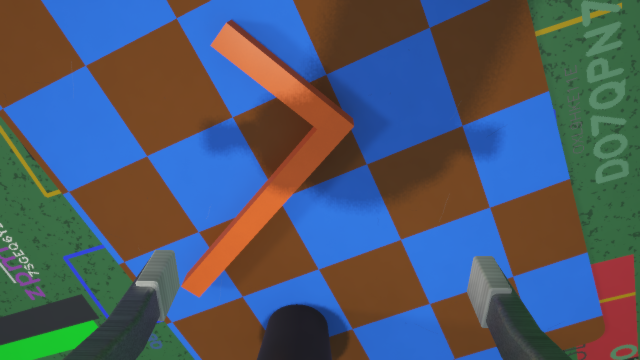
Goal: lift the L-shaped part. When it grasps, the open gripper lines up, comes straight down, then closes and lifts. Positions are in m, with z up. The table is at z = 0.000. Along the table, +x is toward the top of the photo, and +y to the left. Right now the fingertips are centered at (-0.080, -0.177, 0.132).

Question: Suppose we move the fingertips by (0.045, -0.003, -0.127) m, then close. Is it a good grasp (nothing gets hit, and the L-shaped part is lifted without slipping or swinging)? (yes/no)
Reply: no

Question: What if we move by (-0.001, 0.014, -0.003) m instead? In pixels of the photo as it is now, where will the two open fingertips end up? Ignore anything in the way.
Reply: (137, 266) and (422, 271)

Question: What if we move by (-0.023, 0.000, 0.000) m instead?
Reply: (187, 323) and (459, 328)

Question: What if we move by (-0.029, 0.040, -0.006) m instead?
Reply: (85, 321) and (343, 326)

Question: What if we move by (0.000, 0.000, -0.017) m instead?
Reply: (191, 239) and (456, 244)
